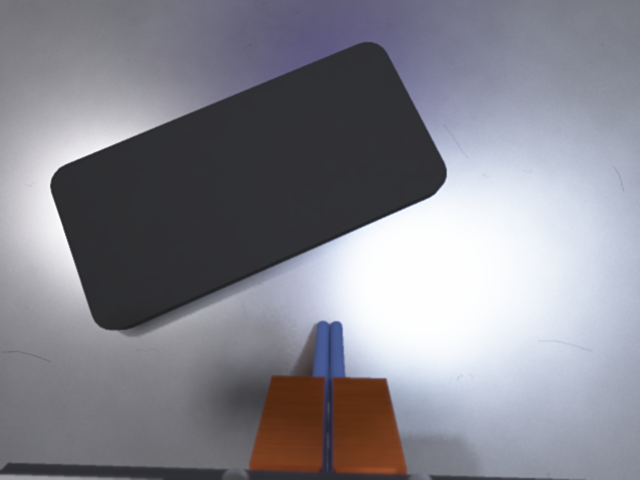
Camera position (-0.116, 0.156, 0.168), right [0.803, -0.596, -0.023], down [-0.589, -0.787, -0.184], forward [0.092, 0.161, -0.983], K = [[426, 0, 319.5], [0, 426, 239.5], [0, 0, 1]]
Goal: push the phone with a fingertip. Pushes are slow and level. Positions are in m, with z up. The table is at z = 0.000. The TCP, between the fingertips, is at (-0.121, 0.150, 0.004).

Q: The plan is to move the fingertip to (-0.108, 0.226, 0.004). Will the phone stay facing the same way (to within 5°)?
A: Yes

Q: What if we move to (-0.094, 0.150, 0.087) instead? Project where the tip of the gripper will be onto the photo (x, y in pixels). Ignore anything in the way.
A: (443, 274)
